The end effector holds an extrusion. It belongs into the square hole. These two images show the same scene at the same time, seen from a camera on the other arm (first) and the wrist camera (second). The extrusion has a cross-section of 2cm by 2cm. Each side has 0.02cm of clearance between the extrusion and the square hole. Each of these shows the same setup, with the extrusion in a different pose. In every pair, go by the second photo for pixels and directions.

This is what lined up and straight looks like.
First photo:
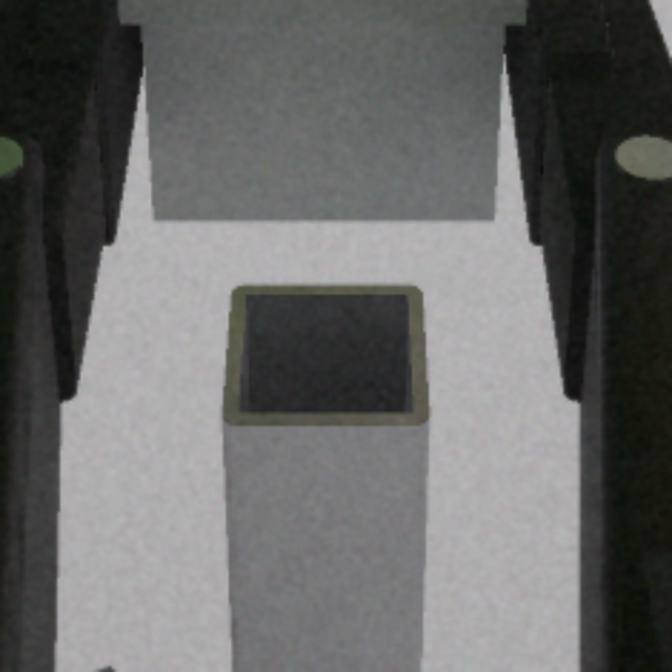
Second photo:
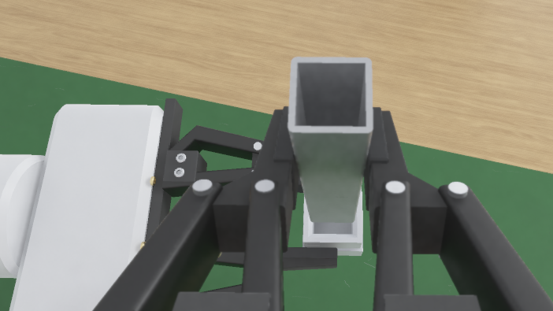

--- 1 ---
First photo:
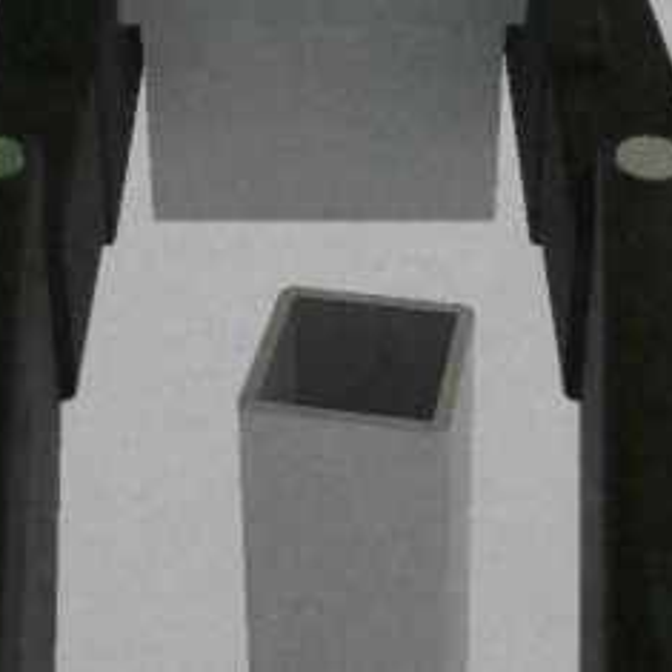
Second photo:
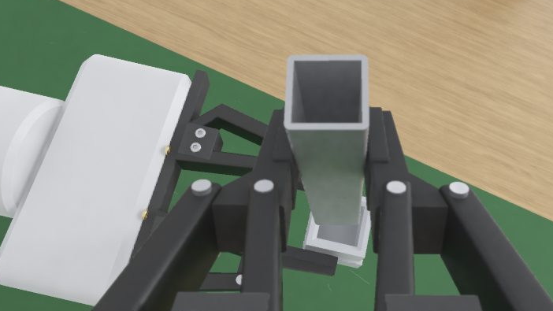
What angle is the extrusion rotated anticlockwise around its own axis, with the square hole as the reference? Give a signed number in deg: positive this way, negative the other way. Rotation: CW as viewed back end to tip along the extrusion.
+11
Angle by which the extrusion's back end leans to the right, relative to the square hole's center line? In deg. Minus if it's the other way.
-6
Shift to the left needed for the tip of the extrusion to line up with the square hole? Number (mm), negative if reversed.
-4
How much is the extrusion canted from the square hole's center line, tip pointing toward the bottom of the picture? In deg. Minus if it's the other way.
+2
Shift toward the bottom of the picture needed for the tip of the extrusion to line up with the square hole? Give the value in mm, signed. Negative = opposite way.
+4
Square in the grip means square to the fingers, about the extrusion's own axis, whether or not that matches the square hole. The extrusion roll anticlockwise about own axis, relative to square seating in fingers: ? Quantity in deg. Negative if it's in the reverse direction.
0
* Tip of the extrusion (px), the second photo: (337,202)
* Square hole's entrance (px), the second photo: (341,221)
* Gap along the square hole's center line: 24 mm
